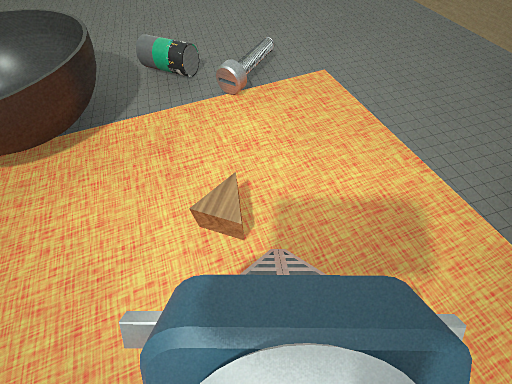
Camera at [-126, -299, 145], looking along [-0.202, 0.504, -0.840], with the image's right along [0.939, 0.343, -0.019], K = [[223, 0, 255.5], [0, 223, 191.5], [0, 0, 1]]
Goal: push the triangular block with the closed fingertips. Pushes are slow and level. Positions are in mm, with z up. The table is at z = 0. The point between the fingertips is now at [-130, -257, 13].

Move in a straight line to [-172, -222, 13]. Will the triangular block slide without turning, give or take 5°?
No.
